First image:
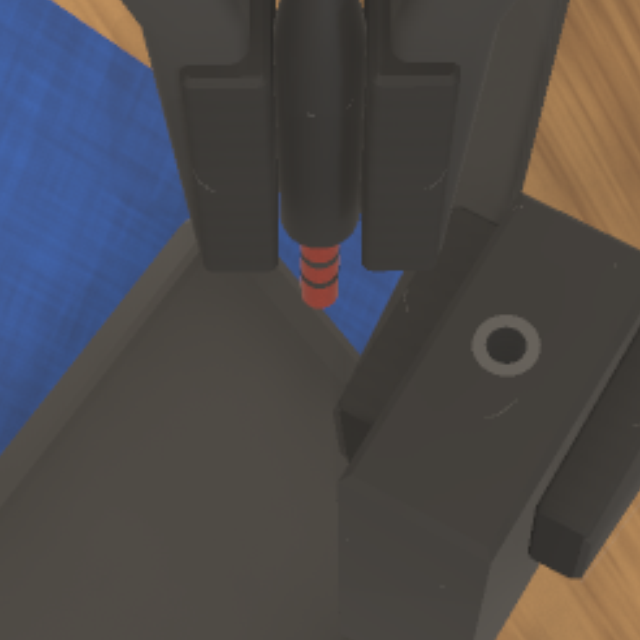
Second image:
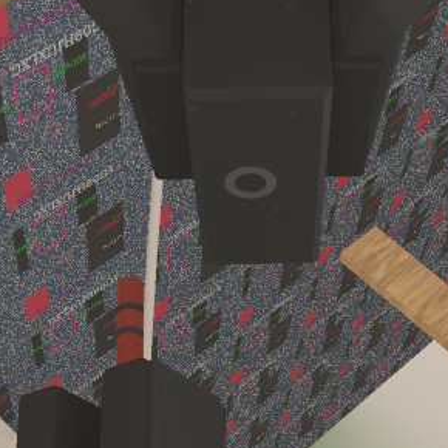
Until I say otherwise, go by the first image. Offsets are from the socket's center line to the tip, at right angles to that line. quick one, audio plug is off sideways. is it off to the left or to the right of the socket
to the left

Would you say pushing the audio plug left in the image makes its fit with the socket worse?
Yes
